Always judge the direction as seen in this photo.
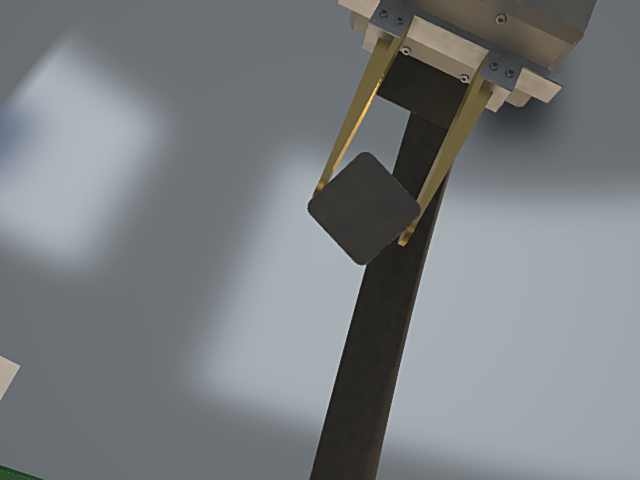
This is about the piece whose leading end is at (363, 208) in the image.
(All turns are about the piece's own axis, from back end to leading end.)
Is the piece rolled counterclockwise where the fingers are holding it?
no
